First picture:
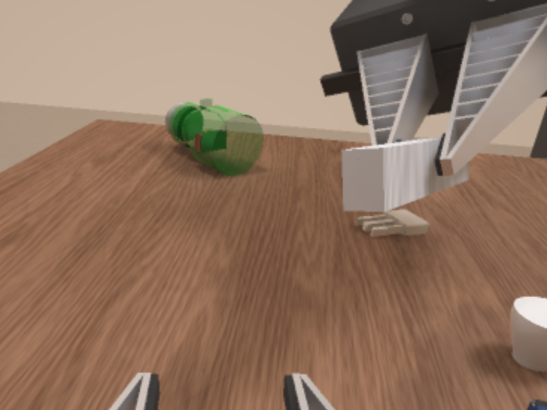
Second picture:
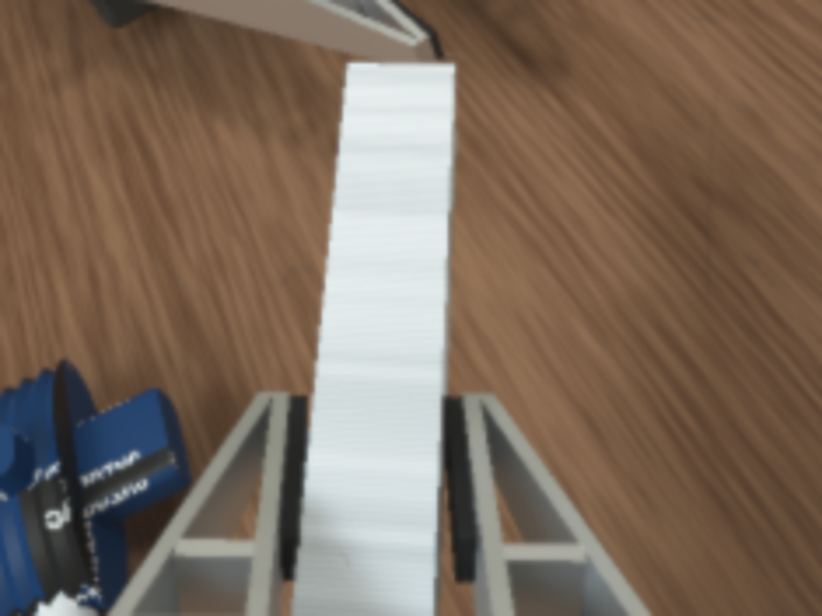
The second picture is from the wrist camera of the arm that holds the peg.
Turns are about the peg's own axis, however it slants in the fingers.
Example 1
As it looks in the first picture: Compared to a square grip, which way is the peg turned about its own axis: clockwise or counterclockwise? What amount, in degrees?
clockwise, 4 degrees
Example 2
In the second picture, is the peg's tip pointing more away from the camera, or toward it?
away
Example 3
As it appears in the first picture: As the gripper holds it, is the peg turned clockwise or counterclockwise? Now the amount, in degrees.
clockwise, 4 degrees
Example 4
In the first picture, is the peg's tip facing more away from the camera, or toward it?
toward
